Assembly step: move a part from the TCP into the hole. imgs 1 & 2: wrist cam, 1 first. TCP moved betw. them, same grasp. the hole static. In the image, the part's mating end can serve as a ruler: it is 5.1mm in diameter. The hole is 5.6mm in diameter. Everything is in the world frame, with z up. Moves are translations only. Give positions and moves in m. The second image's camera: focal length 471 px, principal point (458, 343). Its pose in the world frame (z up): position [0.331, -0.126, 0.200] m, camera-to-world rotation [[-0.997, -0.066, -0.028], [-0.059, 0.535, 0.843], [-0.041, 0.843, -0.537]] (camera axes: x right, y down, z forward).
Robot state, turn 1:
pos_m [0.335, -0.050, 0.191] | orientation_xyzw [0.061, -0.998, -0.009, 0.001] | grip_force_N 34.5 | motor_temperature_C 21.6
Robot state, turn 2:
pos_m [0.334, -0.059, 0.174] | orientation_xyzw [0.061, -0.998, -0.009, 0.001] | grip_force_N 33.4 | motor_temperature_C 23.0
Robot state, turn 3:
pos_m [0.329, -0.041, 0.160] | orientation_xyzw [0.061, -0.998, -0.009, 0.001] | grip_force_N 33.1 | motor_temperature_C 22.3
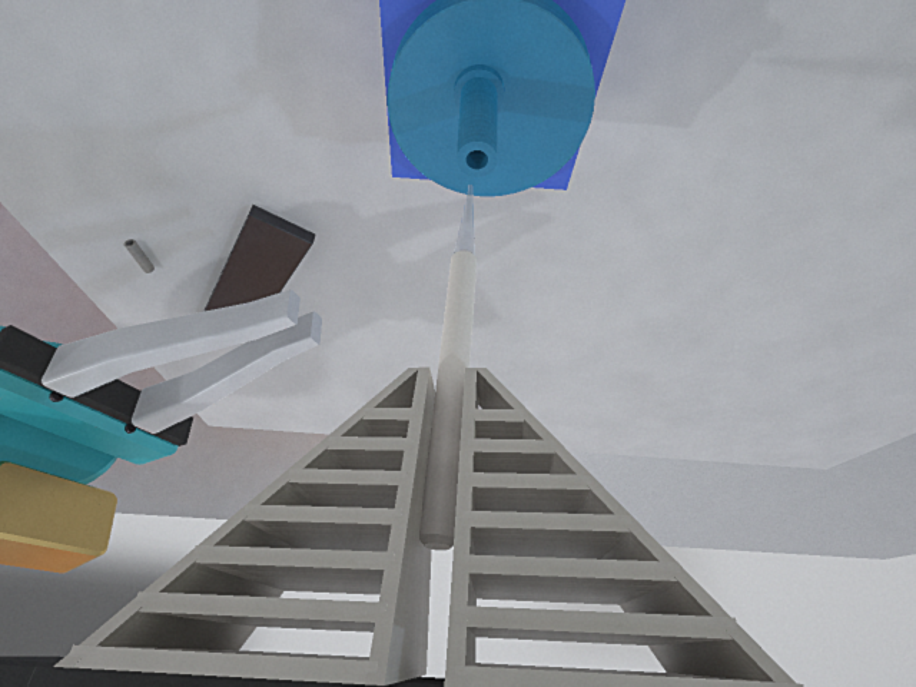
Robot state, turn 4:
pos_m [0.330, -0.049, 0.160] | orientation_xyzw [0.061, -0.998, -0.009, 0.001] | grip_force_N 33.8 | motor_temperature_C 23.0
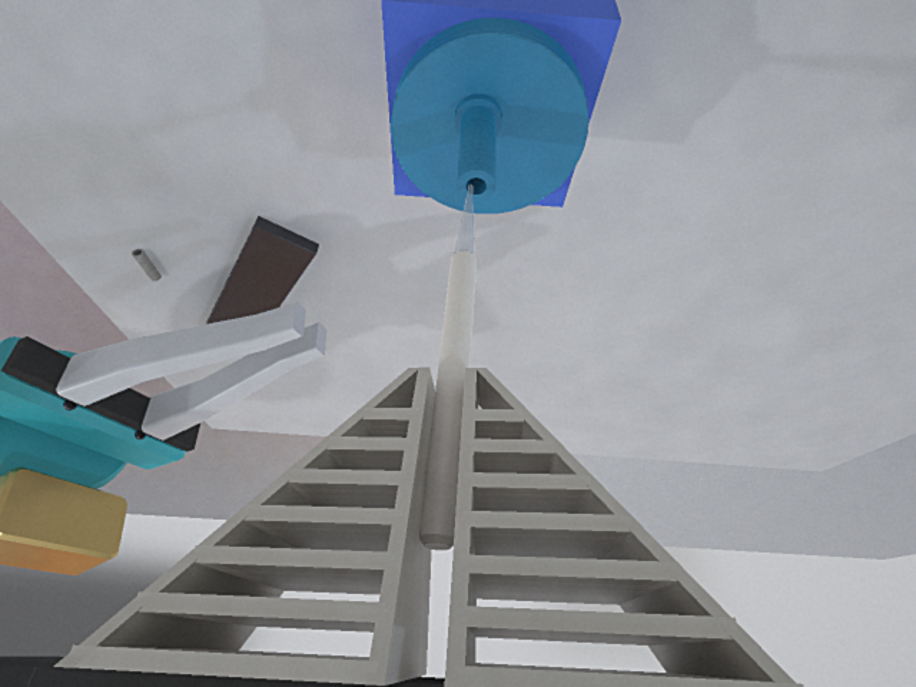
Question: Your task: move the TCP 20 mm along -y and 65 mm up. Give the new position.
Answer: [0.330, -0.069, 0.225]

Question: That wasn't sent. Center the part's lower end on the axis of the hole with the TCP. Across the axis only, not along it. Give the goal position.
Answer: [0.329, -0.049, 0.160]

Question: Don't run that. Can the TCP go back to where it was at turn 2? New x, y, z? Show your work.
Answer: Now at [0.330, -0.049, 0.160]
Move by [0.004, -0.010, 0.014]
x: 0.330 + 0.004 = 0.334
y: -0.049 - 0.010 = -0.059
z: 0.160 + 0.014 = 0.174
Answer: [0.334, -0.059, 0.174]

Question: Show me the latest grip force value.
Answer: 33.8 N
